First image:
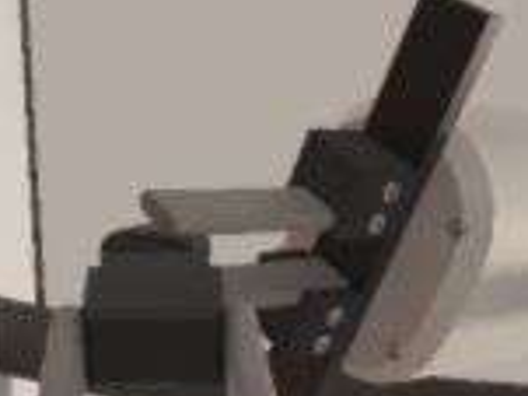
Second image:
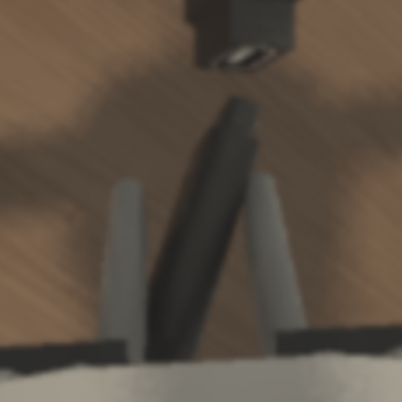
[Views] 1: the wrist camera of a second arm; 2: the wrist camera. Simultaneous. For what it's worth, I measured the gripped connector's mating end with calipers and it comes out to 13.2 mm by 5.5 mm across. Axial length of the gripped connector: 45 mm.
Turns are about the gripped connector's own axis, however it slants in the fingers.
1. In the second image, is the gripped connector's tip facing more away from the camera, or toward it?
Away
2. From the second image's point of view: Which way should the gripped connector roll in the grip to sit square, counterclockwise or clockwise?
Counterclockwise
